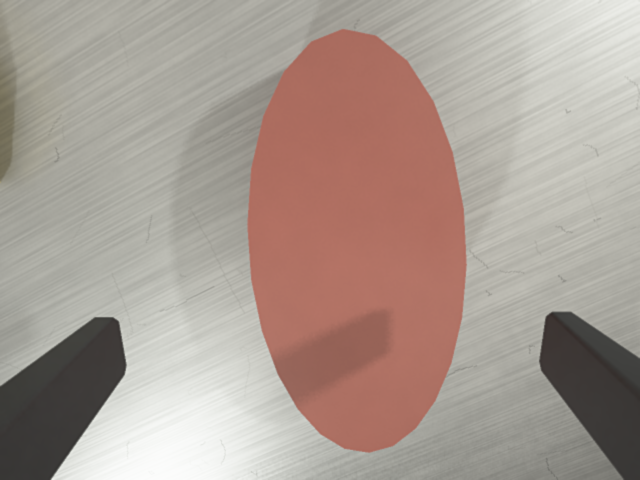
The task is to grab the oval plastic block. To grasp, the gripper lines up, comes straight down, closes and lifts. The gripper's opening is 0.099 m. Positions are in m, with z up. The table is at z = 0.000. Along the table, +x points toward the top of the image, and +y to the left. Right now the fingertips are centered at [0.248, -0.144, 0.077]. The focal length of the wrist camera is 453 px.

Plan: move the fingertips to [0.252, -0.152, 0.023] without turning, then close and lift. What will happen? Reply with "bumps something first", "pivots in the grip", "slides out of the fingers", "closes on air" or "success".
success
